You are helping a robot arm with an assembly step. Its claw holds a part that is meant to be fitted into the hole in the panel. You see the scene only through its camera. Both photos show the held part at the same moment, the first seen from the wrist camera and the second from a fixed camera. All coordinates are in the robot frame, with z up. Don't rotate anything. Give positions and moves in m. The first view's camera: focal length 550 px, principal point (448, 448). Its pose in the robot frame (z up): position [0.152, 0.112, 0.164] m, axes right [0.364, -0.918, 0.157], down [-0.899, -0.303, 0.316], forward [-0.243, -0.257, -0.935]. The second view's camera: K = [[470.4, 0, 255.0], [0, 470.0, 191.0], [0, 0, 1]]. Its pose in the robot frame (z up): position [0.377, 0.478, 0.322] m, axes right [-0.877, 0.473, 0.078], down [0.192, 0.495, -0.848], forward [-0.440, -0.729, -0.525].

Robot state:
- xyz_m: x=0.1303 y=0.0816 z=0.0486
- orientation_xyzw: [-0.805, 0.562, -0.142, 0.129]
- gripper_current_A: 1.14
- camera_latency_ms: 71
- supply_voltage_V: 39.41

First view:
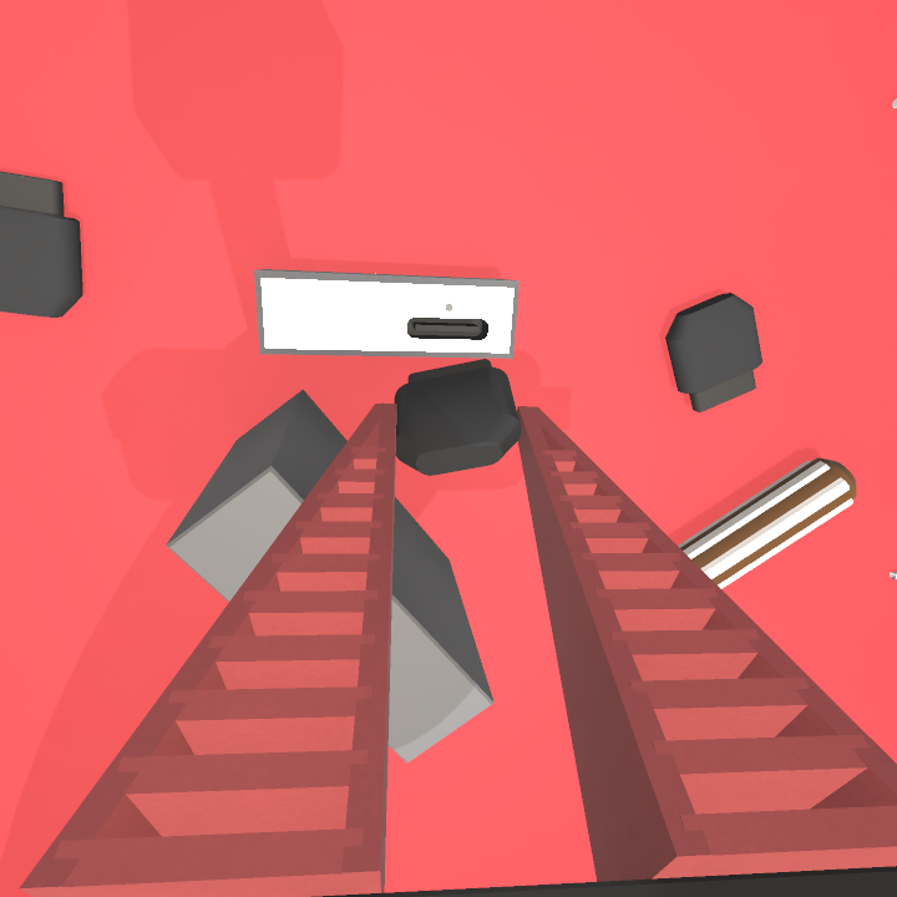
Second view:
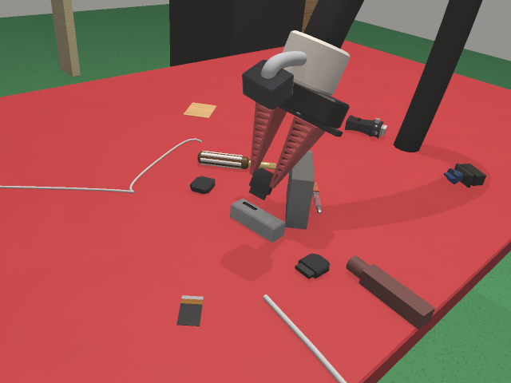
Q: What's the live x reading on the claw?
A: 0.1303 m
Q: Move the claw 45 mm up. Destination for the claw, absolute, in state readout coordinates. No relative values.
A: x=0.1303 y=0.0816 z=0.0936
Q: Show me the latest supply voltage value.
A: 39.41 V
